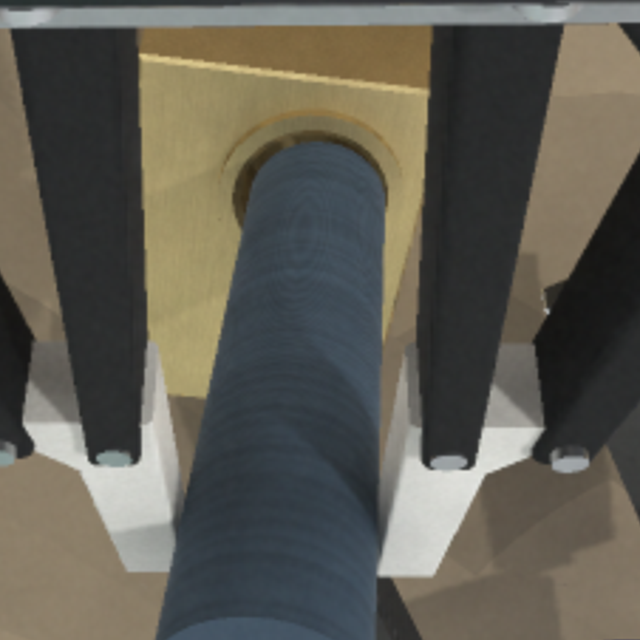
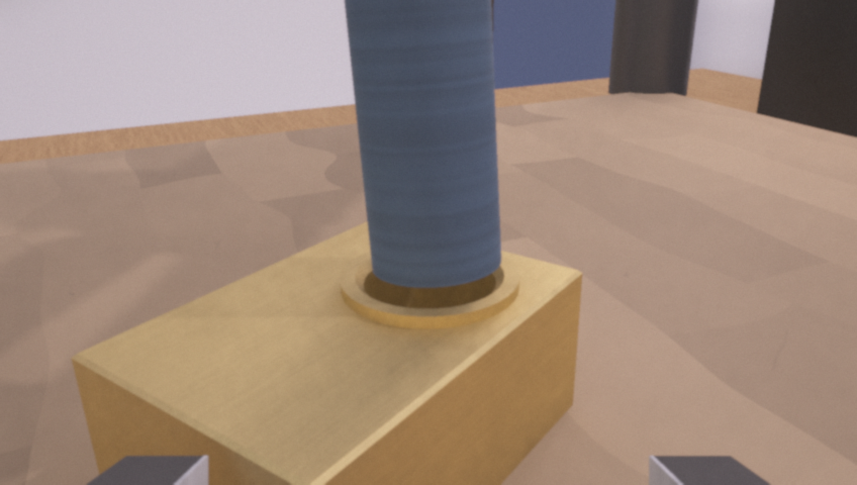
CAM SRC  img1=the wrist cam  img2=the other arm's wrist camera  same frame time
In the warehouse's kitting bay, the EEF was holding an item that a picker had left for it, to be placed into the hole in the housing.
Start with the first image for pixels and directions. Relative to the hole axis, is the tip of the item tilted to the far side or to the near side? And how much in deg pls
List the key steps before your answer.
If it were straight, the item would be seen about 31° from end-on
It's seen about 30° from end-on
Its back end leans 31 - 30 = 1° to the near side, so its tip points to the far side
So: Far side, 1°
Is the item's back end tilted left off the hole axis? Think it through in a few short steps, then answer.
Tip at [316, 204]
50 mm back along its center line: [302, 329]
If it were straight, that would be at [321, 335]
The difference has a component of 19.2 px left
At about 5.01 px/mm, that's 19.2 / 5.01 = 3.8 mm
Its back end leans asin(3.8 / 50) = 4° that way, so its tip points right
So: Yes
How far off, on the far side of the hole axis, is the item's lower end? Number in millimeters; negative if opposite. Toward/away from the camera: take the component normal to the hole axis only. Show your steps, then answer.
The first image: tip at [316, 204], hole at [310, 200]
The second image: tip at [436, 262], hole at [429, 273]
Let g be the gap along the axis, d the offset away from the first image's camera, and s the offset to the right in the first image
s ≈ 1.6 mm
In the first image it looks 0.8 mm out along the axis: 0.52 g + 0.86 d = 0.8
In the second image it looks 2.8 mm out along the axis: 0.91 g - 0.38 d - 0.18 s = 2.8
Solving: g = 3.0 mm, d = -0.9 mm
So: -0.9
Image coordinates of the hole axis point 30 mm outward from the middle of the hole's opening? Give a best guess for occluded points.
[312, 273]
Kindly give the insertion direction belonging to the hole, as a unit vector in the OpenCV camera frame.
[0.04, -0.66, 0.75]
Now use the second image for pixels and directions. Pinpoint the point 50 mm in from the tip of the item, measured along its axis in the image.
[421, 52]
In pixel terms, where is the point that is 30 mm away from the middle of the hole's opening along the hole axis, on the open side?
[427, 156]
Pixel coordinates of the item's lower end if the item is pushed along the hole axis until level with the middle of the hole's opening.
[436, 273]
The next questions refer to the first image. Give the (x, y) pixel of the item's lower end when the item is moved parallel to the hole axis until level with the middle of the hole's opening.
[316, 197]
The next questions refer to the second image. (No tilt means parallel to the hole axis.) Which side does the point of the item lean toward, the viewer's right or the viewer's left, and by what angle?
The viewer's right, 3°
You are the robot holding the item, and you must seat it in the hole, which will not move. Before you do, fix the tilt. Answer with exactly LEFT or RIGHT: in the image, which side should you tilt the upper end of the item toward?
RIGHT
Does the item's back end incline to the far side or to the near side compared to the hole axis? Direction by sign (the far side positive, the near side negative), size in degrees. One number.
4
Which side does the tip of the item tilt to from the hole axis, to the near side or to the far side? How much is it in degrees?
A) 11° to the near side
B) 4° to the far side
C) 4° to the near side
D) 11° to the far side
C
